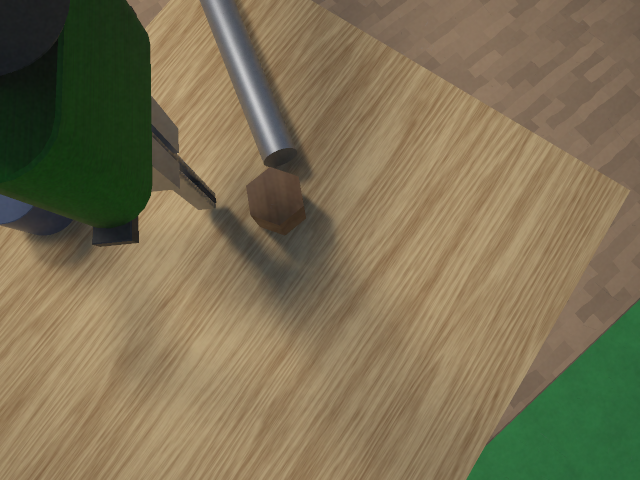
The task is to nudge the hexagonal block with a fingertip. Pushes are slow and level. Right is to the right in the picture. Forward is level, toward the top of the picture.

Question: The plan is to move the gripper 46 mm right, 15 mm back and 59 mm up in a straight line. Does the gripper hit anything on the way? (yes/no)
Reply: no
